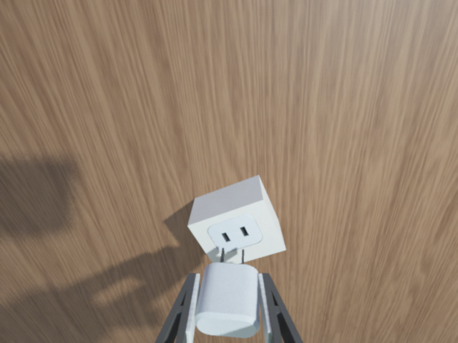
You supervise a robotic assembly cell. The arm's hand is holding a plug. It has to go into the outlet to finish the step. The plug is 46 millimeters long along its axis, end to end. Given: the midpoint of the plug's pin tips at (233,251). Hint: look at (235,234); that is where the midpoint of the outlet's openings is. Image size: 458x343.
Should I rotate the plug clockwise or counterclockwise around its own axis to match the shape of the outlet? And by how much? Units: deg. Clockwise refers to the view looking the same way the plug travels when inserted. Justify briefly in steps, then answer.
Across its tip, its midline runs from (222,250) to (244,252)
Matched to the outlet, that would run from (223,253) to (243,248)
So it's rolled about 24° clockwise
Answer: 24° counterclockwise
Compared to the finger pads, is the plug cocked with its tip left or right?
right
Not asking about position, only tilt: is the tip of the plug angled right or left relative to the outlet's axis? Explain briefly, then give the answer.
Tip at (233,251)
30 mm back along its center line: (229,296)
If it were straight, that would be at (232,295)
The difference has a component of 3.8 px left
At about 1.89 px/mm, that's 3.8 / 1.89 = 2.0 mm
Its tail end leans asin(2.0 / 30) = 4° that way, so its tip points right
Answer: right
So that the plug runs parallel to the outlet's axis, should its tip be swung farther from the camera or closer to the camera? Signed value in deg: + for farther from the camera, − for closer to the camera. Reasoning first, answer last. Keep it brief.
If it were straight, the plug would be seen about 47° from end-on
It's seen about 49° from end-on
Its tail end leans 49 - 47 = 2° farther from the camera, so its tip points closer to the camera
Answer: 2
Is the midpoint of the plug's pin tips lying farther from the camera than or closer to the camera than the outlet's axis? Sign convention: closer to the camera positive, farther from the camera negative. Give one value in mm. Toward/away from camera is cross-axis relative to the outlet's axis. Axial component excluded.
-10.4
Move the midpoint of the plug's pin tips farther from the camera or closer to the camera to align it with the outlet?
closer
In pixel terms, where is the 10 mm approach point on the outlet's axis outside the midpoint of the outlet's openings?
(235,246)
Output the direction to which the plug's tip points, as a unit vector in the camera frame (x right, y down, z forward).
[0.09, -0.49, 0.87]
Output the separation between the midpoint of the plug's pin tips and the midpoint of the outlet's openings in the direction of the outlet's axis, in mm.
4.3
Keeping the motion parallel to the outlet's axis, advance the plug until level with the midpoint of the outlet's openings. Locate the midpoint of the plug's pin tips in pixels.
(233,246)
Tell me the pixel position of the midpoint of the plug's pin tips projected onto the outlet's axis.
(235,239)
